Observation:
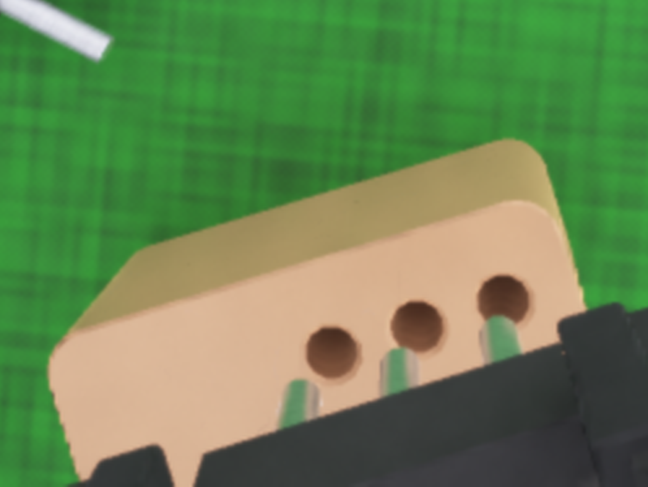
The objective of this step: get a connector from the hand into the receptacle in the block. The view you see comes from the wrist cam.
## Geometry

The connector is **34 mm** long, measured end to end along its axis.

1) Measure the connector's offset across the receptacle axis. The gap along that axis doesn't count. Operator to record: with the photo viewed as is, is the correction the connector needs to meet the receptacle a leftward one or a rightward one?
Rightward

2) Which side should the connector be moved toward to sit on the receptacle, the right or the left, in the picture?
right

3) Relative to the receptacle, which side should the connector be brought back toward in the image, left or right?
Right

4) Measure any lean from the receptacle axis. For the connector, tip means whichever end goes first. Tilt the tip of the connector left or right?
Right

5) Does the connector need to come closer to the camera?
No.
